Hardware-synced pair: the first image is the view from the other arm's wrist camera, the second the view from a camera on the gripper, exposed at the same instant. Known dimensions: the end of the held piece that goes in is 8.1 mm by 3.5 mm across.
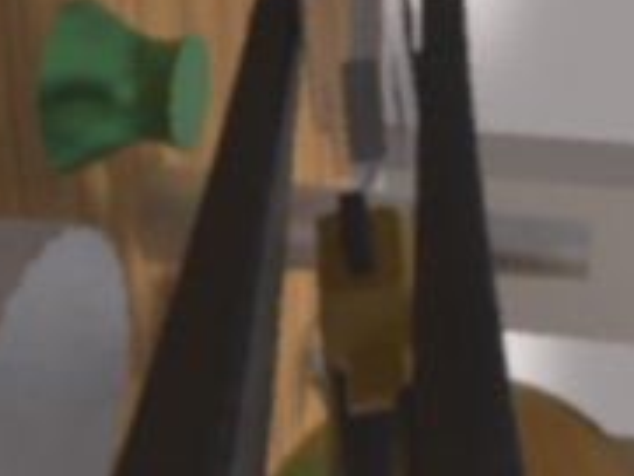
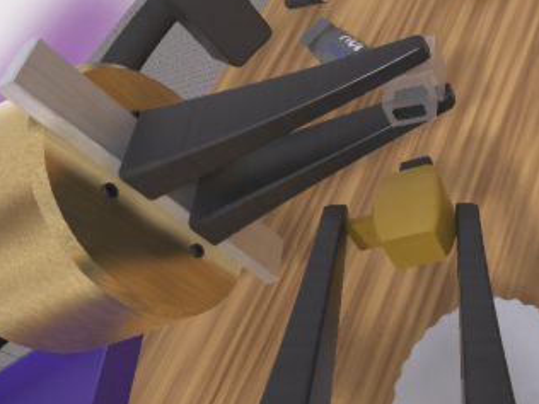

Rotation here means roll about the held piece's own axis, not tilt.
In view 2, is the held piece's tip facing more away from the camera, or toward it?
away
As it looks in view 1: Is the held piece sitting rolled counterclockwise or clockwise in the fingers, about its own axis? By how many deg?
18° clockwise
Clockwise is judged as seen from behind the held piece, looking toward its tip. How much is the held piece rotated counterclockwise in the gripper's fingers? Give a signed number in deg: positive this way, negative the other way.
18
